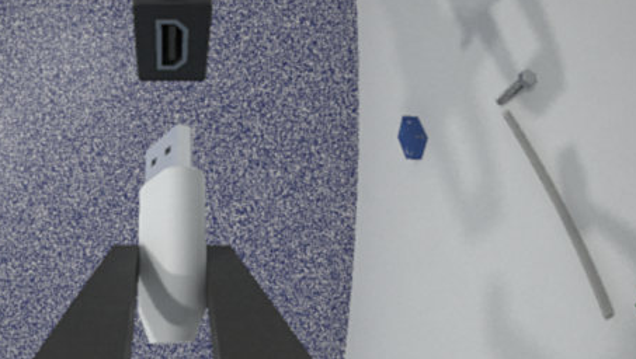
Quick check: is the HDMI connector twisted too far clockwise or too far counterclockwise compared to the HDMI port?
clockwise
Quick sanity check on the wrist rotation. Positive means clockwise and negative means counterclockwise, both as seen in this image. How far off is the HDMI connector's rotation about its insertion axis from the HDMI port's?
27.3°
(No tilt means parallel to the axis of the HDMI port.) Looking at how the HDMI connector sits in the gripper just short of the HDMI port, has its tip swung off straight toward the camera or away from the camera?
Its tip has swung 7.7° toward the camera.
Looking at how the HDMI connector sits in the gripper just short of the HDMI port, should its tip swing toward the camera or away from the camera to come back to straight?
Its tip should swing 7.7° away from the camera.
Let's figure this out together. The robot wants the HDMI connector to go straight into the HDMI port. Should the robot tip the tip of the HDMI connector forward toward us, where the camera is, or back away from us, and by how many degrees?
Back away from us, 7.7 degrees.
